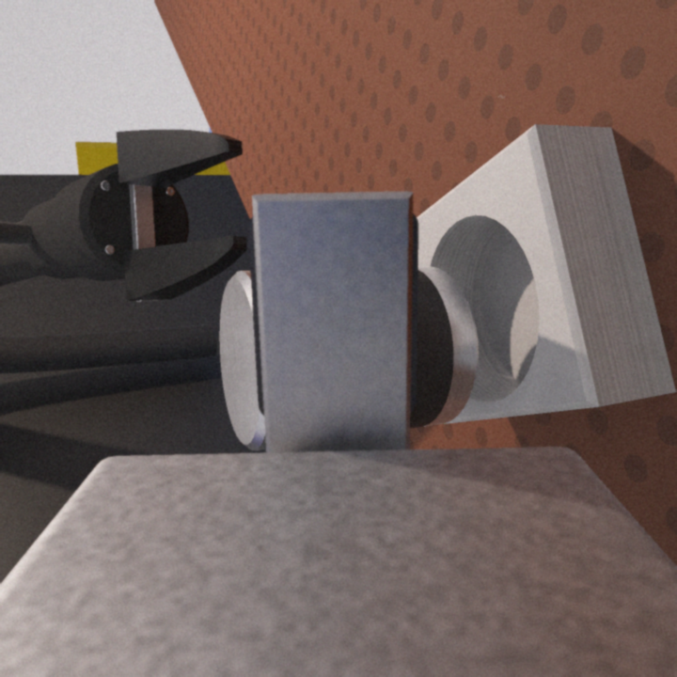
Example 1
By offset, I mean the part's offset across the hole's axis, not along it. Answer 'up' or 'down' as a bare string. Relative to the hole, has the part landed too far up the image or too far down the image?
down

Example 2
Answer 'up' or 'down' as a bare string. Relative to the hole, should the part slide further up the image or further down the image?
up

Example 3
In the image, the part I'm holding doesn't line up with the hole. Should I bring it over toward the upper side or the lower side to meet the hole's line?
upper

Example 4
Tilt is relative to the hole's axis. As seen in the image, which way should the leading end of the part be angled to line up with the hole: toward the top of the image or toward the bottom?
top

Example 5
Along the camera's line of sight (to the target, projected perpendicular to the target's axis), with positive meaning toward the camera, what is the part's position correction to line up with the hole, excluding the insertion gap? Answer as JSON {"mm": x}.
{"mm": 11.4}

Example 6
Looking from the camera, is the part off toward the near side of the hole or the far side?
Far side
